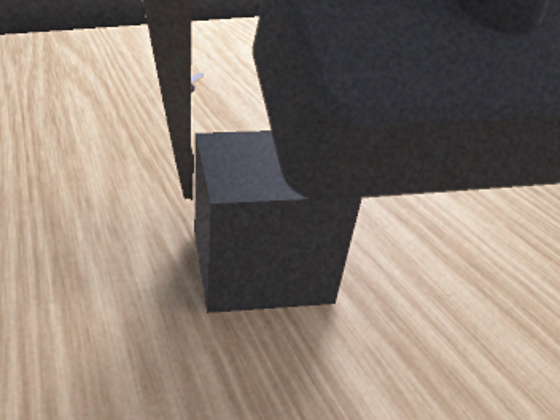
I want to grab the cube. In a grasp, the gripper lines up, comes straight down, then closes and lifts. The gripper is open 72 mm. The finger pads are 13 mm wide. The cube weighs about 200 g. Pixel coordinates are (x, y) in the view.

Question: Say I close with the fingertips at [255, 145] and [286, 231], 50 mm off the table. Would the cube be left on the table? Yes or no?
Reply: No
